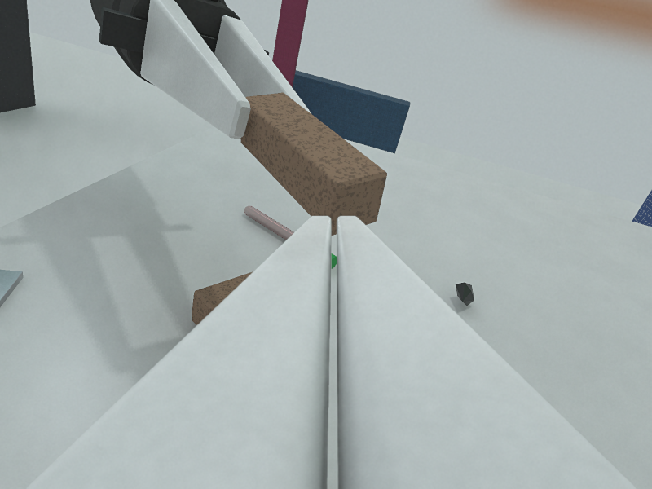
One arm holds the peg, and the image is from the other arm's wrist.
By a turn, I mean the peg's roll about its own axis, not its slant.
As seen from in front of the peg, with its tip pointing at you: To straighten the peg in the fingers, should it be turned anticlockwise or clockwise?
Clockwise

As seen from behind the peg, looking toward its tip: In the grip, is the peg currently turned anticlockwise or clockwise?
Clockwise
